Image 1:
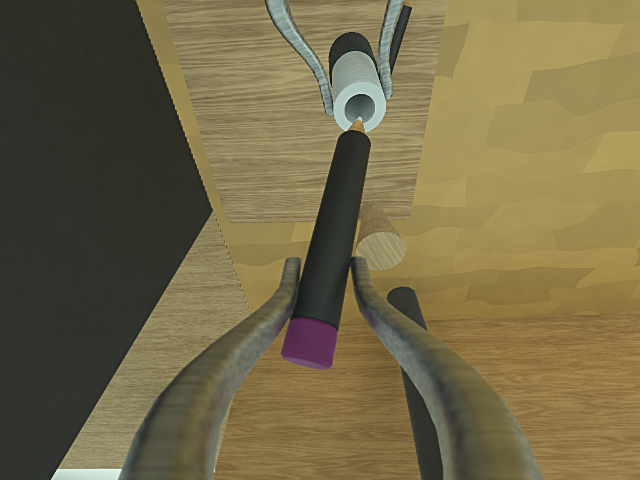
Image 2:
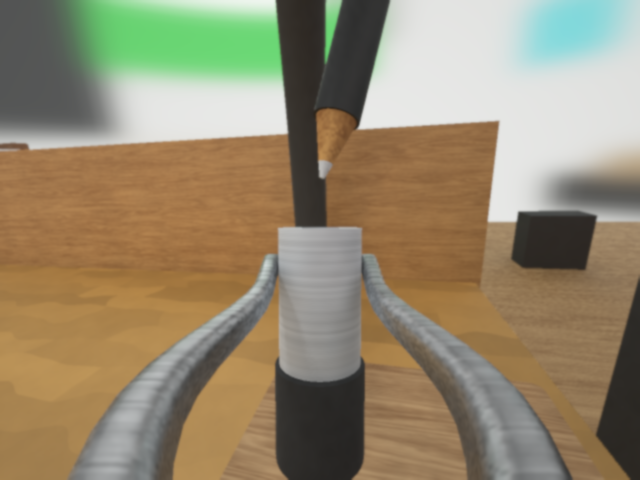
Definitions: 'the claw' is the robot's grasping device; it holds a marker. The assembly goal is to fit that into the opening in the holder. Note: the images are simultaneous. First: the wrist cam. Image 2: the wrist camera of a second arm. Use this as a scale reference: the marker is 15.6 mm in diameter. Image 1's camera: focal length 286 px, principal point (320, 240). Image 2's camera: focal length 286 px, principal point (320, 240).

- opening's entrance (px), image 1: (359, 109)
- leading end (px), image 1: (359, 118)
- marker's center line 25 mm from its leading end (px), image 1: (352, 152)
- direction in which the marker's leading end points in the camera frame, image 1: [0.21, -0.84, 0.50]
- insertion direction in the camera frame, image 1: [0.00, -0.76, 0.65]
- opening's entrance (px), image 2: (320, 227)
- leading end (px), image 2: (322, 177)
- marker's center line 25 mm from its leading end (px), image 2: (340, 104)
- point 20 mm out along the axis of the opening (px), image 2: (320, 168)
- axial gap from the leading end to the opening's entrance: 16.3 mm
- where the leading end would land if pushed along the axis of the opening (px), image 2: (322, 228)
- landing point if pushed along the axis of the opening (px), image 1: (357, 102)
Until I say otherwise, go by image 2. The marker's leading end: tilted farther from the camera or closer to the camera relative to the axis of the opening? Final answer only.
closer
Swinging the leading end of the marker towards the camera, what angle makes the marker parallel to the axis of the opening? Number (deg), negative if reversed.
-6
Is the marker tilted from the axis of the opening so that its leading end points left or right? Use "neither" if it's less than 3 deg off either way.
left
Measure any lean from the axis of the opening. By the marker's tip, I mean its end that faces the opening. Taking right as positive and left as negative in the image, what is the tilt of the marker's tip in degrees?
-14°
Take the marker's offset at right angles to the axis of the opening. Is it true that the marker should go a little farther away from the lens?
Yes
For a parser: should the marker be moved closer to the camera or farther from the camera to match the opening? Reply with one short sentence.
It should be moved farther from the camera.
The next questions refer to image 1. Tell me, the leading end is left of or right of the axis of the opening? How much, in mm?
0.7 mm left
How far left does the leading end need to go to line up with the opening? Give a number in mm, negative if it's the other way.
-0.7
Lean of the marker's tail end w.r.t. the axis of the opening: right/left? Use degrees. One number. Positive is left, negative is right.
14
